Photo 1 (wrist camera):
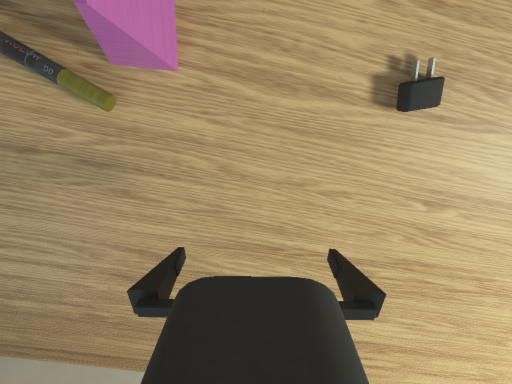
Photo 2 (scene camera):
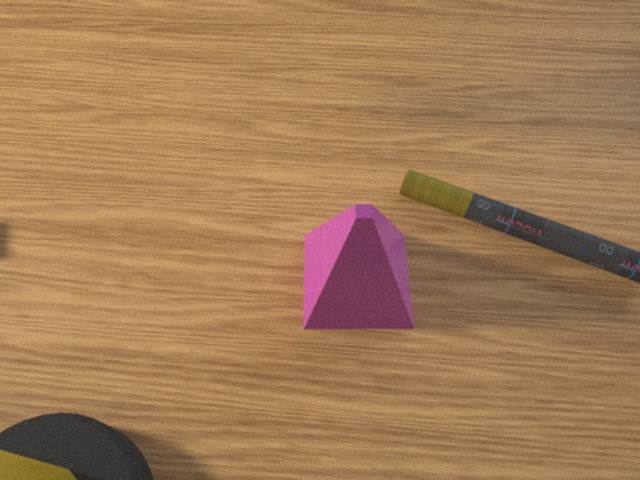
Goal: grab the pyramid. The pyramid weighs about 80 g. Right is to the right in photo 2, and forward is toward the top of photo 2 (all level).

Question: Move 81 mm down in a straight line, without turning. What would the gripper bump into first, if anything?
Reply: Nothing
